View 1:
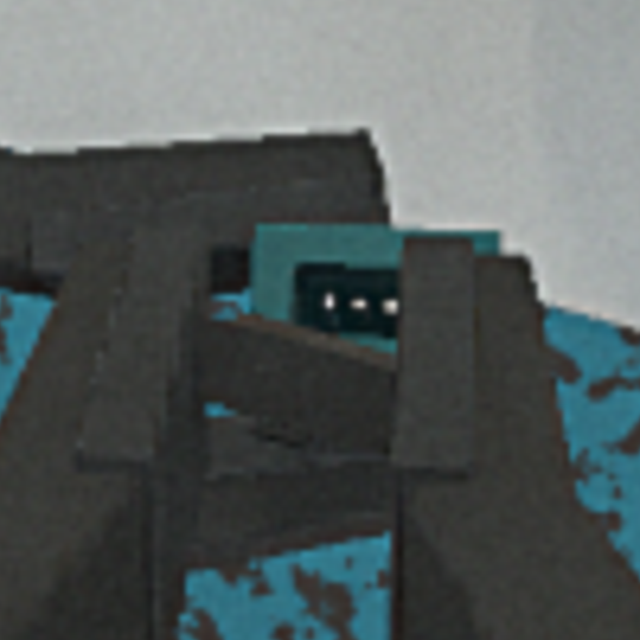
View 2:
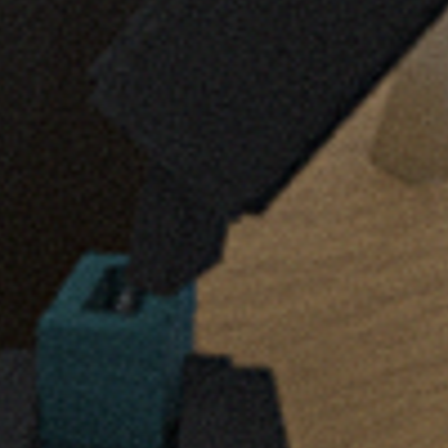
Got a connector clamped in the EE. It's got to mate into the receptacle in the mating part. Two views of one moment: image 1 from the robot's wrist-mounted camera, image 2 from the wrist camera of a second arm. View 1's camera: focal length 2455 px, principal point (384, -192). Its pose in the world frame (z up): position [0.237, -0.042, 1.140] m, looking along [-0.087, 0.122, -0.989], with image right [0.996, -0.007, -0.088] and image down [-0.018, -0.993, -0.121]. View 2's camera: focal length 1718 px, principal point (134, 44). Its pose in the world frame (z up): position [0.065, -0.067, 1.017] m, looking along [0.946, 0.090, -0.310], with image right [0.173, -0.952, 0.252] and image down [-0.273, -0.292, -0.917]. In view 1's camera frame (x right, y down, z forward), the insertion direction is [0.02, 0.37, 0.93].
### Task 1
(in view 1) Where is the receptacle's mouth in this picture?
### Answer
(376, 300)
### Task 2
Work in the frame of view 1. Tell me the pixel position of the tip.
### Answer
(317, 365)
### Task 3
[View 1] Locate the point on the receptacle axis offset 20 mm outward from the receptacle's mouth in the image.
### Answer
(370, 250)
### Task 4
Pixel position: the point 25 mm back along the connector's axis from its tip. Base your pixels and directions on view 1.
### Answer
(294, 381)
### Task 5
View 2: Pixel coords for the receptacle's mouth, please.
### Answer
(121, 288)
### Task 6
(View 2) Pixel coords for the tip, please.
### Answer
(173, 273)
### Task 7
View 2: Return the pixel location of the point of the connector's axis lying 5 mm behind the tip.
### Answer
(184, 225)
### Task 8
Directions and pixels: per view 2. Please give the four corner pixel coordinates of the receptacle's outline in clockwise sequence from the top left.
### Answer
(107, 263), (162, 268), (137, 316), (78, 311)
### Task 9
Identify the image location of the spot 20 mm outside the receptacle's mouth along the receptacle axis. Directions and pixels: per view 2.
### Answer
(124, 92)
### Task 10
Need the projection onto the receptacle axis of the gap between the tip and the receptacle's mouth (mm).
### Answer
3.6 mm
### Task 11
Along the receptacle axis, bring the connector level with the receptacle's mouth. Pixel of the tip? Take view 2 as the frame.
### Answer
(172, 309)
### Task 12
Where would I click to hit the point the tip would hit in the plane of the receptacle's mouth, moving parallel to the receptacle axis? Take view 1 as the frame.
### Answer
(319, 372)
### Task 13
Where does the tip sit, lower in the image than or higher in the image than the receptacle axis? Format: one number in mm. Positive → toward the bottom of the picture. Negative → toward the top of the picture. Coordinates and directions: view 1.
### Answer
5.6
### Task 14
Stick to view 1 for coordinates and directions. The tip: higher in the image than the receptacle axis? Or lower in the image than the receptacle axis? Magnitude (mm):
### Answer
Lower, 5.6 mm
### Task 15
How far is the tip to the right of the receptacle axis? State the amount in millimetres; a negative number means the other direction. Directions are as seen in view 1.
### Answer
-4.4
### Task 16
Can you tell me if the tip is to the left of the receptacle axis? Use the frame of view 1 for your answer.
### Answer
Yes
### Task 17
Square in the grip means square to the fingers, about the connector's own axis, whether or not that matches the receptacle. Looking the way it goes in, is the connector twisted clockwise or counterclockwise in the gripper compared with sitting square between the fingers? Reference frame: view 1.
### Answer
It's twisted clockwise in the gripper.
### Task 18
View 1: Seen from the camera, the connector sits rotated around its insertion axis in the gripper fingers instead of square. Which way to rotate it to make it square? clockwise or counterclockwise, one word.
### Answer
counterclockwise
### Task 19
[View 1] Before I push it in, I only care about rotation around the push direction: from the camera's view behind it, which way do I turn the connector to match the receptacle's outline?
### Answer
Counterclockwise
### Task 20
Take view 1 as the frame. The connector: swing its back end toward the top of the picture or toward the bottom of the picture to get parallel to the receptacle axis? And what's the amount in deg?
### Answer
Up, 11°
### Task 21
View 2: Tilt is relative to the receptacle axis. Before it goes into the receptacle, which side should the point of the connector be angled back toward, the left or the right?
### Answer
It should be angled back toward the right.
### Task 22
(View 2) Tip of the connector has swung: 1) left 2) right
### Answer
1
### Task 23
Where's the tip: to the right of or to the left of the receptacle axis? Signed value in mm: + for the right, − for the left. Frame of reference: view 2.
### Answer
4.9
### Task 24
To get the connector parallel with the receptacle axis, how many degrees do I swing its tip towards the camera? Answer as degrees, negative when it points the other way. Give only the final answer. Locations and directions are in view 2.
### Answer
3
